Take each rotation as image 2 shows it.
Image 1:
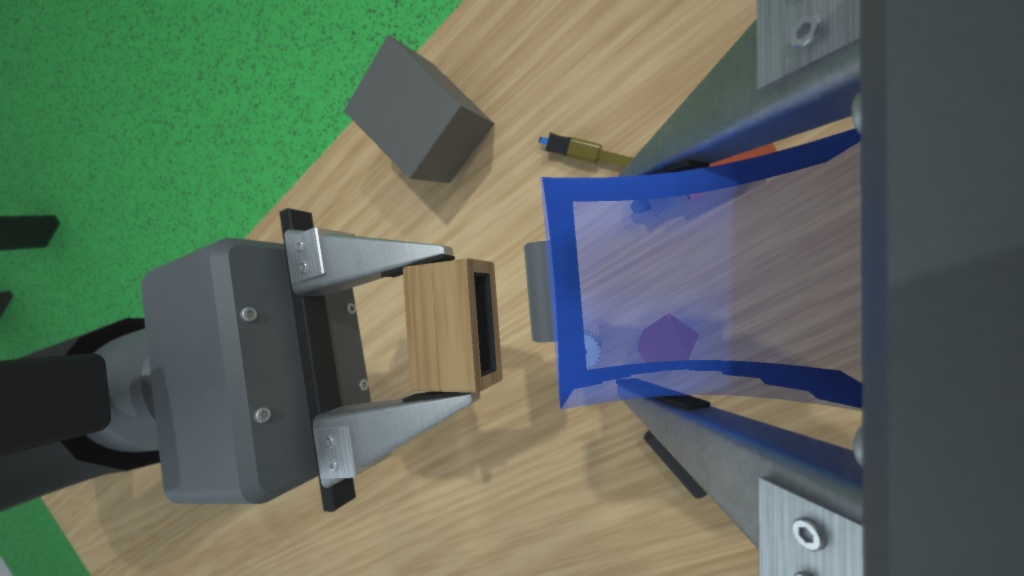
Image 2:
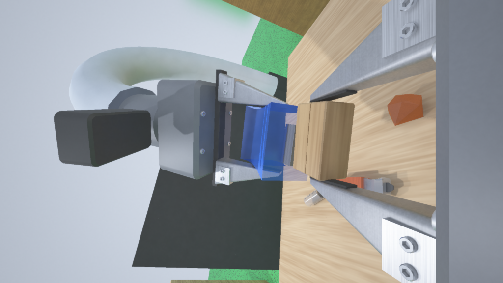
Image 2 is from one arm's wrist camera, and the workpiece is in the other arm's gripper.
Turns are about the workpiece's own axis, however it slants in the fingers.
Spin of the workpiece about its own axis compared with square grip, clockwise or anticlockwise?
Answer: Clockwise
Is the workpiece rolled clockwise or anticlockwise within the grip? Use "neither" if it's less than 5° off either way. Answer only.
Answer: neither
